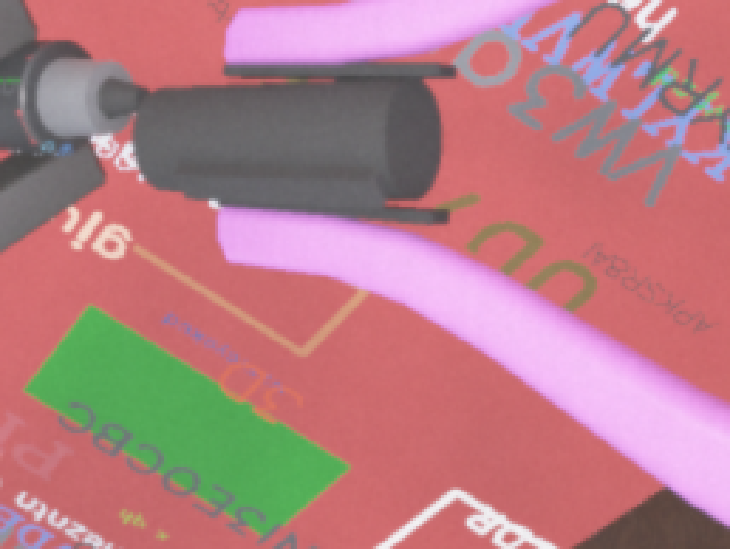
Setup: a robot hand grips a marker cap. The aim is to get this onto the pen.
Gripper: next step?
Tilt the marker cap's tail end 2.1 degrees down in the image, pivoting on its leading end. Move the marker cap 5.9 mm up in the image and 4.8 mm closer to the camera. Then slide it straight on.

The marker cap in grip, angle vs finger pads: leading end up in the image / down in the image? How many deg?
2.1 degrees down

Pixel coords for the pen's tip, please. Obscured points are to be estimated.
(143, 98)

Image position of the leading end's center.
(165, 139)

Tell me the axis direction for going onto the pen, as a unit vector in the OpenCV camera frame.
[-0.79, -0.04, 0.62]

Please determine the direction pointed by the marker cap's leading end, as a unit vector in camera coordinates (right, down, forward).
[-0.79, 0.00, 0.61]

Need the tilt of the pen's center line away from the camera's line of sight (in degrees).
48.0

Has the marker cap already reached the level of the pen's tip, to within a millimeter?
Yes

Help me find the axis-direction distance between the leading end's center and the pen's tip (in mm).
0.4

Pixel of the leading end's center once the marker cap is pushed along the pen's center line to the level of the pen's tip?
(163, 139)
